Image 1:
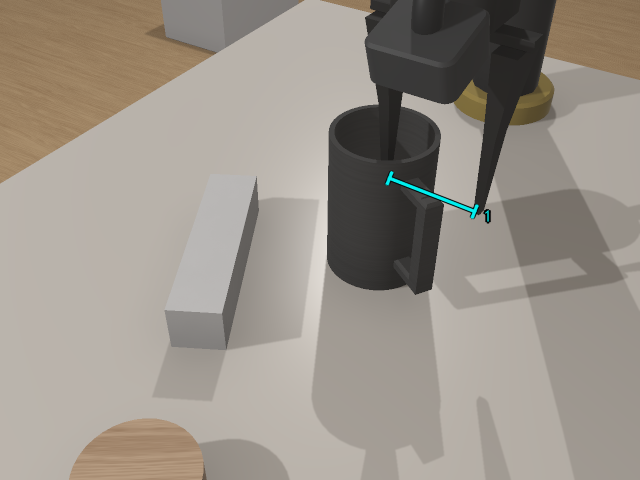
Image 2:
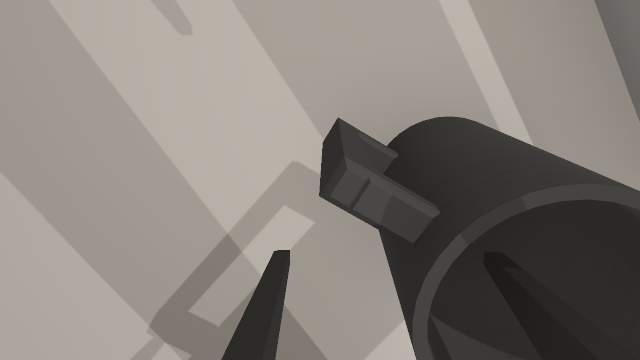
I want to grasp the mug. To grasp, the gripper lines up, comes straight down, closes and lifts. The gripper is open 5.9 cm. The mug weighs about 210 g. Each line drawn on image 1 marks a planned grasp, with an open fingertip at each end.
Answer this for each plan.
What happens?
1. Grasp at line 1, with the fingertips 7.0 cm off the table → It's held firmly, and lifts cleanly.
